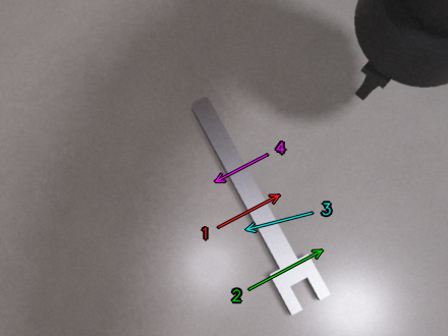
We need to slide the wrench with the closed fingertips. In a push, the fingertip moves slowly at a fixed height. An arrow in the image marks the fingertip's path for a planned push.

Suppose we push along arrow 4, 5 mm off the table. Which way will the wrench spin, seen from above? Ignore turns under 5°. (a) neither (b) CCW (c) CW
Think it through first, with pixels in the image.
The push goes from (267, 154) to (215, 181).
In the image, it goes mostly left.
The center of mass is at (258, 210).
The push's line passes above the center of mass.
Pushing left, above the center of mass, turns it counterclockwise.
Answer: b
